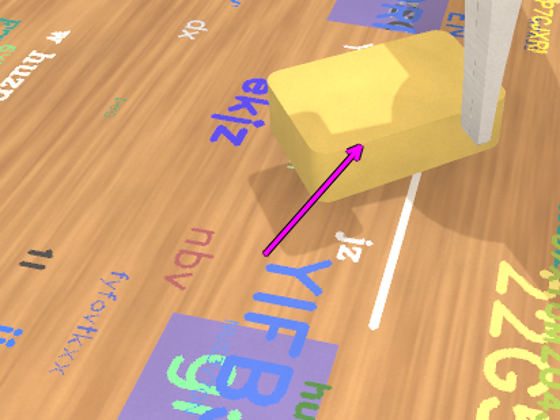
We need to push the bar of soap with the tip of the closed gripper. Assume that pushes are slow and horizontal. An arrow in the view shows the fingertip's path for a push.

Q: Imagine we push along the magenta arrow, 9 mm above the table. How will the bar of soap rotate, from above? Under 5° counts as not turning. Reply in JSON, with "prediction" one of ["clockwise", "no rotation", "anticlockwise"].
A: {"prediction": "no rotation"}
